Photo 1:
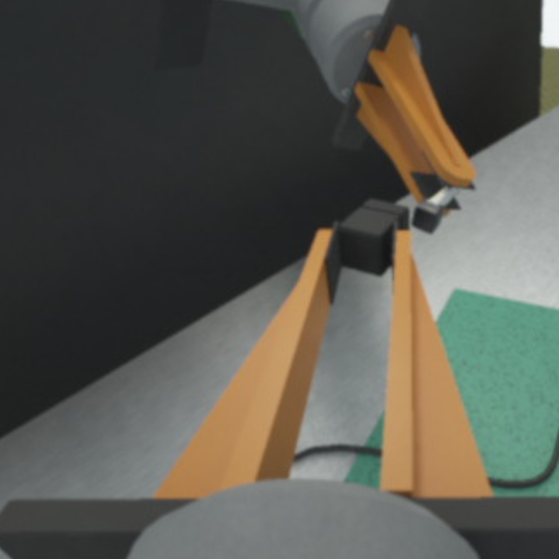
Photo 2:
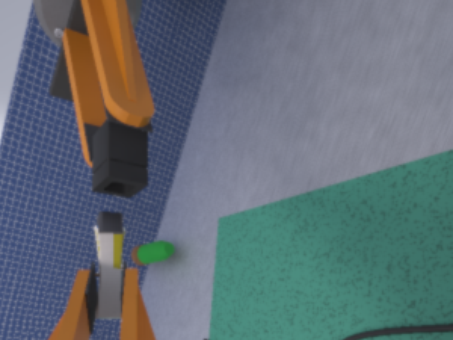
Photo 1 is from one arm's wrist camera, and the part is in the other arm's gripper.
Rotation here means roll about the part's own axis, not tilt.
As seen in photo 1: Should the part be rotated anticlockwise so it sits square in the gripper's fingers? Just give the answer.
no
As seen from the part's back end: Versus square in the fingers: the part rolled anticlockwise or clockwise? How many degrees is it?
clockwise, 15°
